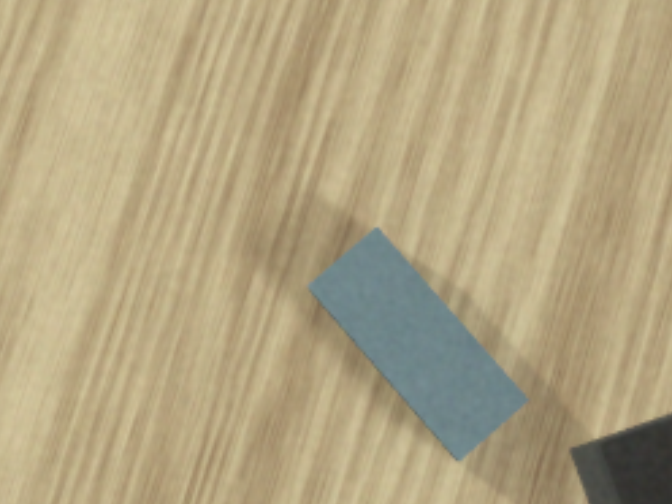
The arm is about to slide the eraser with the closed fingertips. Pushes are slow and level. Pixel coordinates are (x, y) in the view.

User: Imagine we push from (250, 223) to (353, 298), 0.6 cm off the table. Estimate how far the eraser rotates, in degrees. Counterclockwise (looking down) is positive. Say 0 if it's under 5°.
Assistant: 0
